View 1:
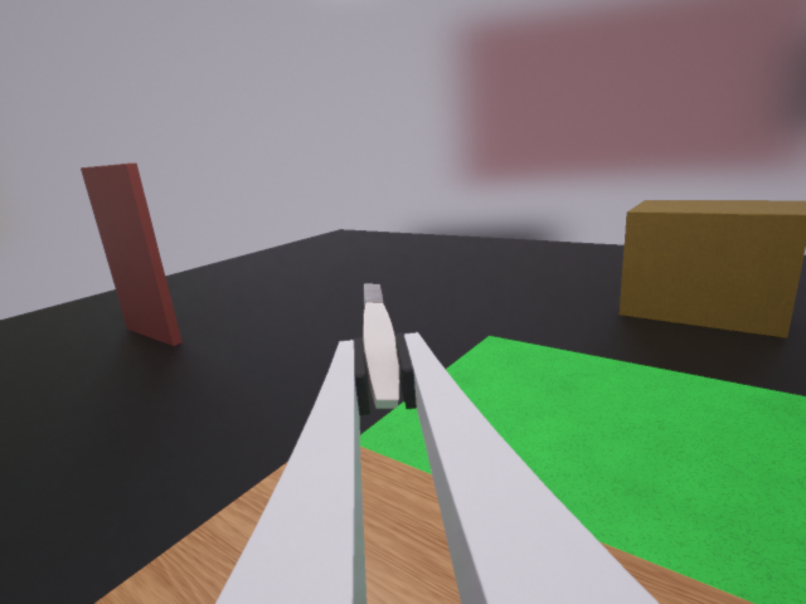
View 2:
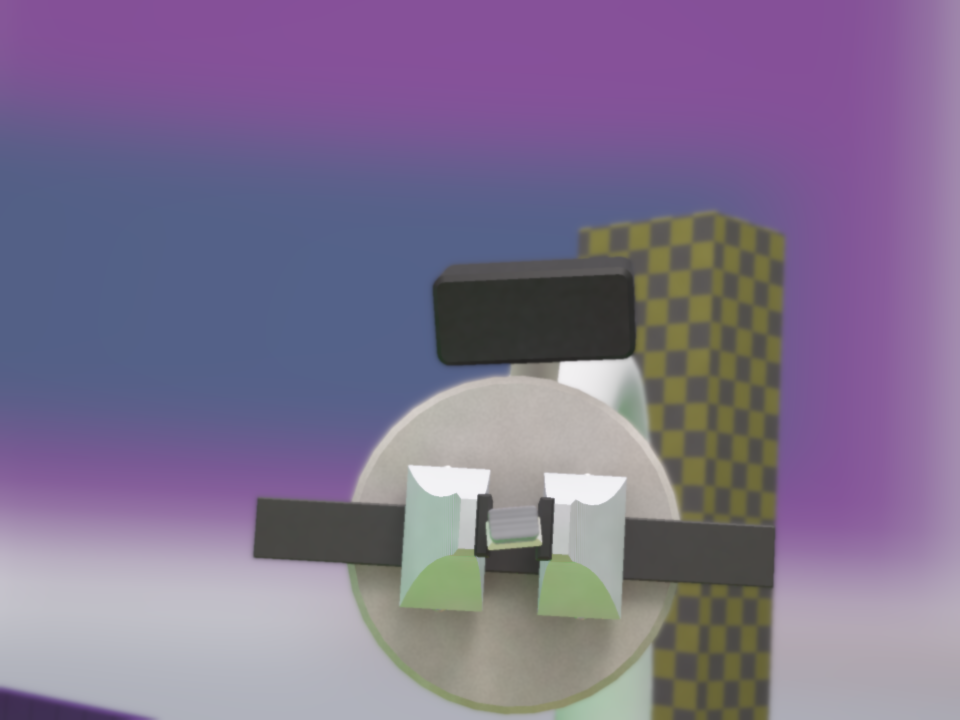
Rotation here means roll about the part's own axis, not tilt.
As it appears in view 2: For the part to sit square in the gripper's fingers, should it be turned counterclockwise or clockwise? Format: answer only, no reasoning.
Clockwise
